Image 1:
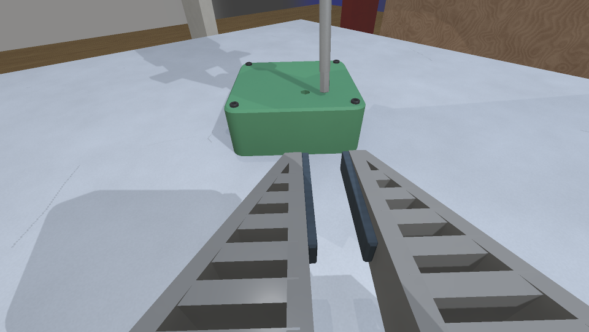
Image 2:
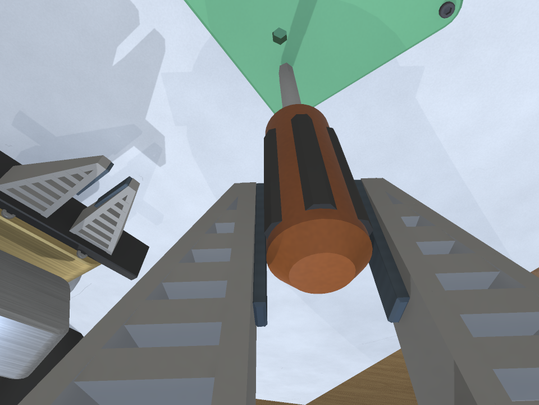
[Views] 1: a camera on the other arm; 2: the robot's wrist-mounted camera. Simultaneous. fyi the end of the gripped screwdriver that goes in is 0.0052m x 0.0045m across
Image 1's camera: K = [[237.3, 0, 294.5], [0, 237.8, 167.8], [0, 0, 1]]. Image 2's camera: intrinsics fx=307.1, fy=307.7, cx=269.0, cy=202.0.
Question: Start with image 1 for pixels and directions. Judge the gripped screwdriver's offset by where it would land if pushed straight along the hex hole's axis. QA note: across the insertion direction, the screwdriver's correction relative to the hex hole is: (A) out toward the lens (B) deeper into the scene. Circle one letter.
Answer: B

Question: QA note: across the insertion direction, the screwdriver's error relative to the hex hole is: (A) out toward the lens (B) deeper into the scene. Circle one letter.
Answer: A

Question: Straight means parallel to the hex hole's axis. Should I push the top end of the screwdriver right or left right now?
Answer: Right

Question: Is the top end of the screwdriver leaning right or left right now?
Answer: Left

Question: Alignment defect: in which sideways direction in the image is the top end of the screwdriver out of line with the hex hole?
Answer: Left

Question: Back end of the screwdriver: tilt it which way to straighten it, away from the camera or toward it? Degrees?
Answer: Toward the camera, 6°

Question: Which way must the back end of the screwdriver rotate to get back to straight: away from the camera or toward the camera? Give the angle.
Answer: Toward the camera, 6°

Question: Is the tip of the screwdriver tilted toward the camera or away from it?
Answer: toward

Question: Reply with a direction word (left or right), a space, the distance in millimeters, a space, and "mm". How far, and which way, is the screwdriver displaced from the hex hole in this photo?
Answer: right 10.1 mm
